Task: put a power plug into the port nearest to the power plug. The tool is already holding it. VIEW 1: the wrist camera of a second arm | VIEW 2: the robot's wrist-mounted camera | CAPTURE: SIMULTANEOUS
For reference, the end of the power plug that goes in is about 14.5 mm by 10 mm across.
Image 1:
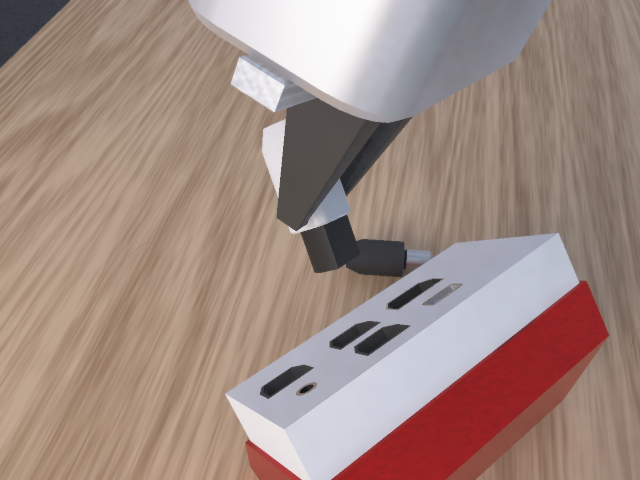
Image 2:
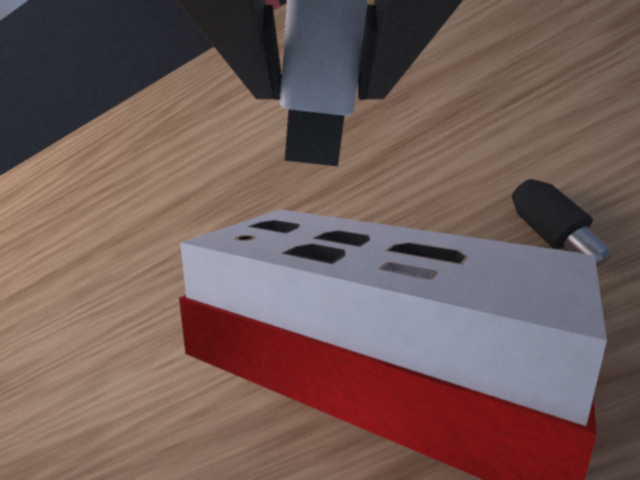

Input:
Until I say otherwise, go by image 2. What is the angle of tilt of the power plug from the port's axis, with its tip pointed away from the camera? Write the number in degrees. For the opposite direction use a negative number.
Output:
4
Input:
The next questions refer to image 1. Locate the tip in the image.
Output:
[336, 265]
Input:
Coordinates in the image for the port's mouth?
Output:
[378, 338]
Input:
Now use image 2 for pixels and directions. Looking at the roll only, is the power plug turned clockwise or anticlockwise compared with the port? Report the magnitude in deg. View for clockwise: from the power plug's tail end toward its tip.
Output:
Anticlockwise, 31°
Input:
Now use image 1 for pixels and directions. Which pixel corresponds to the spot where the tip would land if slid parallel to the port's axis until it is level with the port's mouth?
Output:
[373, 341]
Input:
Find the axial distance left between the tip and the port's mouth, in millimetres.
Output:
27 mm
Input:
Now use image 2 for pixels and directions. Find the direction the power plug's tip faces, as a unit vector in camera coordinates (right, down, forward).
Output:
[-0.11, 0.92, 0.37]
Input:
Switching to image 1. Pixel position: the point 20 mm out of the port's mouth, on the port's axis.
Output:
[351, 281]
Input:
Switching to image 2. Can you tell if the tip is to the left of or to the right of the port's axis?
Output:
Left
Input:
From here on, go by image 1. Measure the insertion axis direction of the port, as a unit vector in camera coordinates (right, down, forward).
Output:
[0.44, 0.89, 0.15]
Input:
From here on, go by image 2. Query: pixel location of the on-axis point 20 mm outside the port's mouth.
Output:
[317, 185]
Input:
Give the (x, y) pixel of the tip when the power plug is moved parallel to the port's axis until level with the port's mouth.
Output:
[312, 251]
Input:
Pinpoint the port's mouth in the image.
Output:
[317, 252]
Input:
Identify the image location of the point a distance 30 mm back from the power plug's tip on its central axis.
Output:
[323, 42]
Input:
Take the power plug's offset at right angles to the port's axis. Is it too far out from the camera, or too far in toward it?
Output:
Too far out from the camera, 1 mm.
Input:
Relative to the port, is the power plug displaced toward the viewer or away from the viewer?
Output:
Away from the viewer
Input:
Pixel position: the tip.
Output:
[311, 160]
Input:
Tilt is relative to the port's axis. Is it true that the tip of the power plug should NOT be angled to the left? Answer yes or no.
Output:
yes
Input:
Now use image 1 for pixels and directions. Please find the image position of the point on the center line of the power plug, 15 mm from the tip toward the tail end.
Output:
[320, 218]
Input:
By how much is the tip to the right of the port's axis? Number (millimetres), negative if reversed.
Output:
-2
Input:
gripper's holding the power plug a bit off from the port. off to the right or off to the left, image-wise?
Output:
to the left
